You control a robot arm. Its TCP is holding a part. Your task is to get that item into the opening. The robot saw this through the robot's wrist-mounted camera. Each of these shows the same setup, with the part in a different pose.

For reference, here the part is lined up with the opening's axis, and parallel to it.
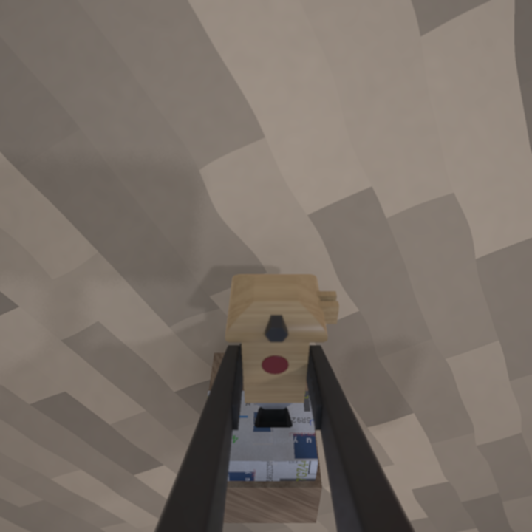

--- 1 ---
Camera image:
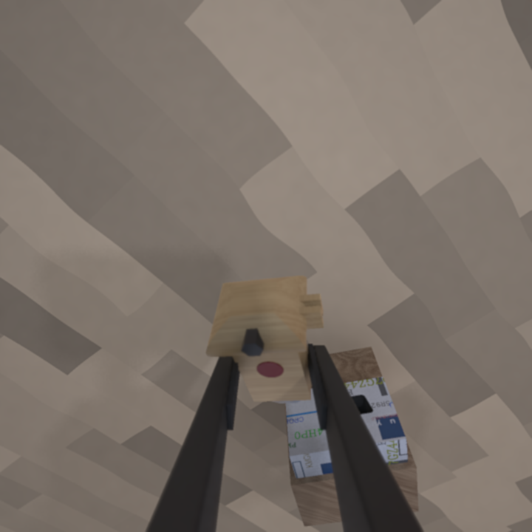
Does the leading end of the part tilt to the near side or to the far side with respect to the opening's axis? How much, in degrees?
far side, 11°
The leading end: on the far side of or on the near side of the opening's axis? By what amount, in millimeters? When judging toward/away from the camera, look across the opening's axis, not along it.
near side, 2.0 mm
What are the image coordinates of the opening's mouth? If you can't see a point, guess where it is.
x=352, y=405
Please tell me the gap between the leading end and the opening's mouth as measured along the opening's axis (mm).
16.4 mm

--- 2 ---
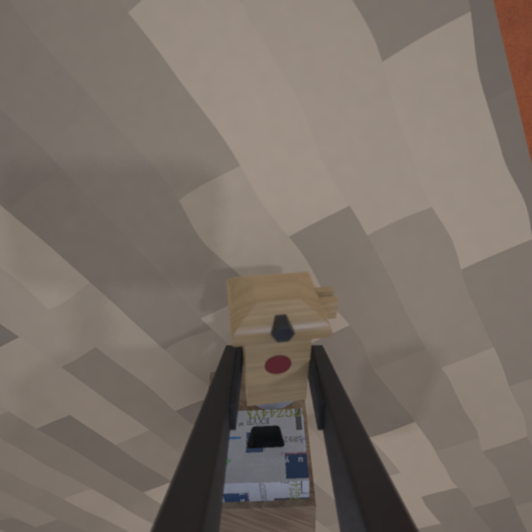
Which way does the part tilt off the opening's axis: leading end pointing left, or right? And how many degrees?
left, 3°
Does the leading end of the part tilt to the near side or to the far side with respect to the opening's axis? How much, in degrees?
far side, 1°
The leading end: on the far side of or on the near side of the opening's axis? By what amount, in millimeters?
far side, 3.3 mm
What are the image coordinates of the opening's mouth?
x=265, y=436
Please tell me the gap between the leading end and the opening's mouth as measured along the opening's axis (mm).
20.2 mm

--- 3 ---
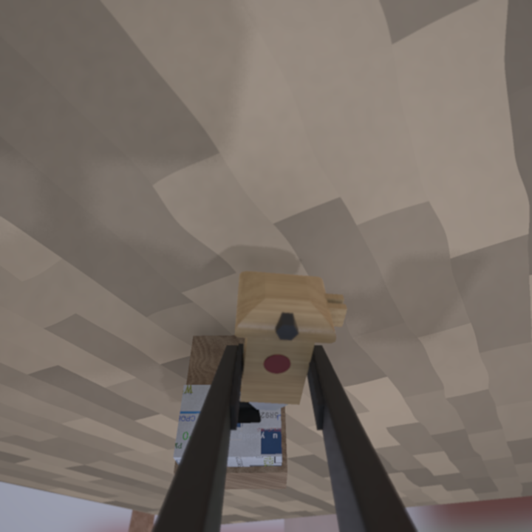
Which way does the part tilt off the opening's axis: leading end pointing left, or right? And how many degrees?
left, 9°
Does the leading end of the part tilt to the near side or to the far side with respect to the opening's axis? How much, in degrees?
near side, 14°
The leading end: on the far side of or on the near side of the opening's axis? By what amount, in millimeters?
near side, 6.4 mm
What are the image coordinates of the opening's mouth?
x=243, y=411
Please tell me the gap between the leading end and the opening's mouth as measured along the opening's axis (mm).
21.9 mm

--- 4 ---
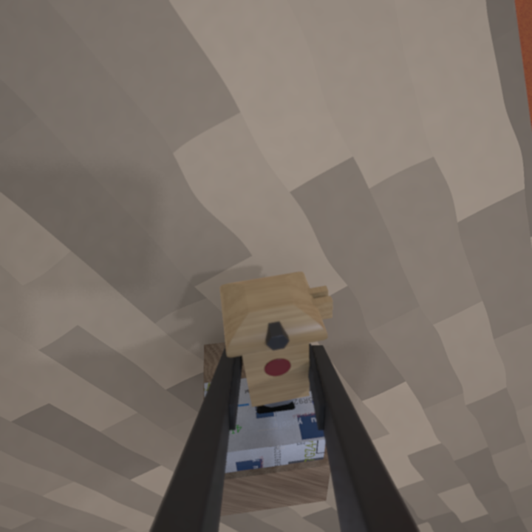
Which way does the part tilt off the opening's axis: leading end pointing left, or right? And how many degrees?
right, 3°
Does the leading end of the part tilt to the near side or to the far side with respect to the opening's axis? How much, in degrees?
far side, 2°
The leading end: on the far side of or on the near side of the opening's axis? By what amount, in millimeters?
far side, 0.1 mm
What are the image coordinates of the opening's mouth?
x=274, y=400
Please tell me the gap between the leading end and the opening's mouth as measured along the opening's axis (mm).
0.8 mm

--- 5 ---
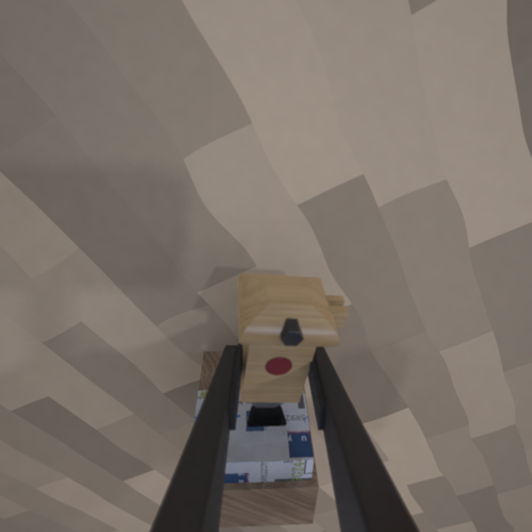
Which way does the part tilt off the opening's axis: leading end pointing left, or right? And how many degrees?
left, 7°
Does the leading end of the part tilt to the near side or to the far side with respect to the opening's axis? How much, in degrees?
far side, 2°
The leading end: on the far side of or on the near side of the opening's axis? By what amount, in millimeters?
far side, 4.3 mm
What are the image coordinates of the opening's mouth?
x=266, y=415
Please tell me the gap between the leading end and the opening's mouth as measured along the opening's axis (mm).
3.7 mm

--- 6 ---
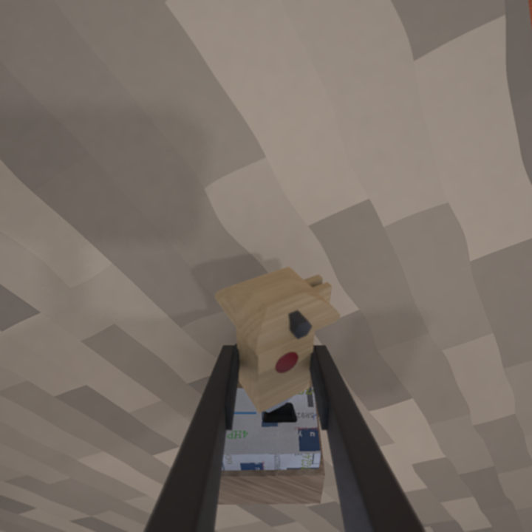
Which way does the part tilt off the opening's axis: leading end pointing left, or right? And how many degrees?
left, 2°
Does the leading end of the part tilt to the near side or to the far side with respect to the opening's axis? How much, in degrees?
near side, 4°
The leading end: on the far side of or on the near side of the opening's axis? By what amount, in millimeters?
near side, 9.2 mm
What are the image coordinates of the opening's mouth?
x=279, y=412
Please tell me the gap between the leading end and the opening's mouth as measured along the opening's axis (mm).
23.9 mm
